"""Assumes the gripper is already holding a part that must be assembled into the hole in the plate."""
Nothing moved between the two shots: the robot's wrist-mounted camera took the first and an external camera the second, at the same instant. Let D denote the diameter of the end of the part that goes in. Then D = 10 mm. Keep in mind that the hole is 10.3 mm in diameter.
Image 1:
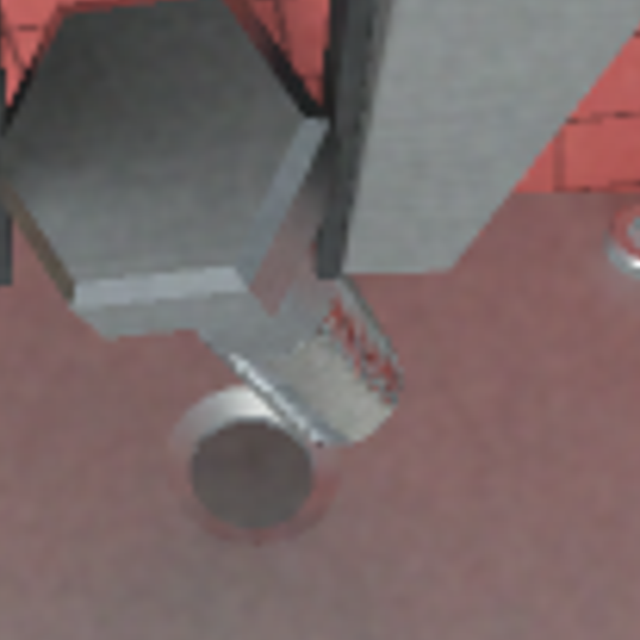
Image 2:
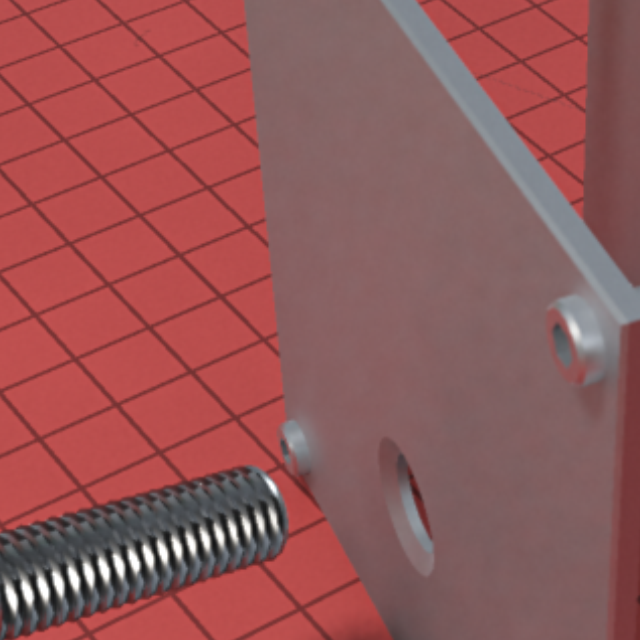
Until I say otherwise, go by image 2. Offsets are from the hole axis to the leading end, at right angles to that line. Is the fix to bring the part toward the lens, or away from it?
Toward the lens, 4.0 mm.

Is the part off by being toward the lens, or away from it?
Away from the lens, 4.0 mm.

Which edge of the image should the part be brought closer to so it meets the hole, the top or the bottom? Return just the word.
bottom

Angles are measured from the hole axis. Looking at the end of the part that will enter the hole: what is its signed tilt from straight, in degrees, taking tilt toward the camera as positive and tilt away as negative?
-23°

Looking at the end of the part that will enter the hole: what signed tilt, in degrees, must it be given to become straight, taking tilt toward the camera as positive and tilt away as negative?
23°
